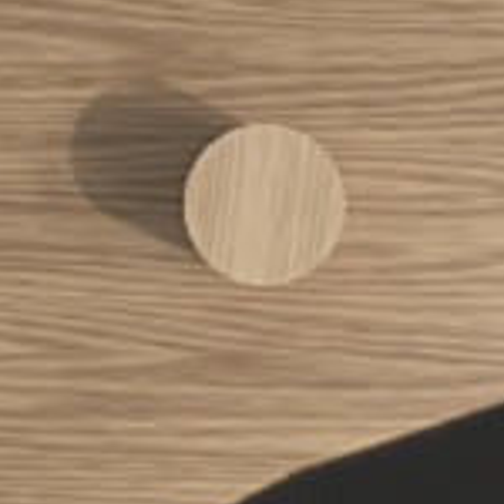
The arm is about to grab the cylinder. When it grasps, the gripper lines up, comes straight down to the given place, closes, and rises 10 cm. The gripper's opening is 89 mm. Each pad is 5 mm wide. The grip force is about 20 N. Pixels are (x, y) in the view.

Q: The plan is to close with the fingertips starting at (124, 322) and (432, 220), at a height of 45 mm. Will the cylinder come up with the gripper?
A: No
